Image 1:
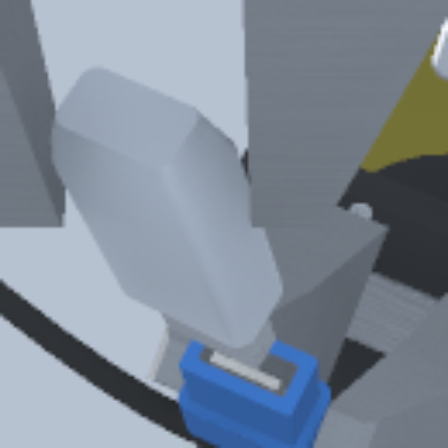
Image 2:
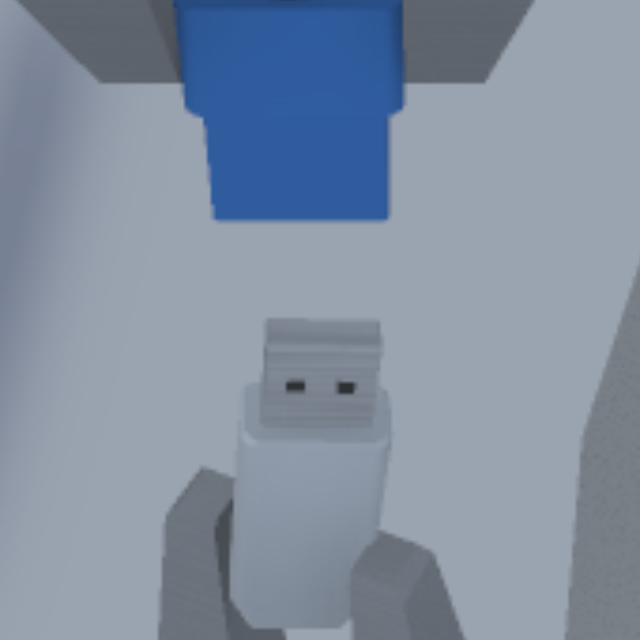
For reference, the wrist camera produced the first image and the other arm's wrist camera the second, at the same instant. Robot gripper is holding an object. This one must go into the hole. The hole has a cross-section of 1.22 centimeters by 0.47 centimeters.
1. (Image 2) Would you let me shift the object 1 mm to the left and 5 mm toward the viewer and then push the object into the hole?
No. Tilt the object's tail end 6.1° to the right, pivoting on its tip. Twist it 4.3° anticlockwise, as seen from its tail end. Then make that move, and guide it straight in.
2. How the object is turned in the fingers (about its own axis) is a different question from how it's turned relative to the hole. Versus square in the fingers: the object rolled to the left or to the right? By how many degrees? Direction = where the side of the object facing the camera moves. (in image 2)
right, 30.4°
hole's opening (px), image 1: (248, 362)
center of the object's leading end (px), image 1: (221, 333)
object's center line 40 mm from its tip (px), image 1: (143, 154)
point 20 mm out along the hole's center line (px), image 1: (237, 302)
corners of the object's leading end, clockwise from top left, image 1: (187, 295), (277, 338), (257, 372), (167, 327)
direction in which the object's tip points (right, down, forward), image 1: [0.16, 0.45, 0.88]
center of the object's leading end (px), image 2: (324, 333)
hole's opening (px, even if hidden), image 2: (303, 190)
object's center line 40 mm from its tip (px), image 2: (299, 572)
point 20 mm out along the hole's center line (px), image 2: (311, 344)
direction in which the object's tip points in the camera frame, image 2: [0.11, -0.79, -0.61]
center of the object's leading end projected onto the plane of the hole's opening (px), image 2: (315, 155)
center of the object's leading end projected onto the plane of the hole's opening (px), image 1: (236, 401)
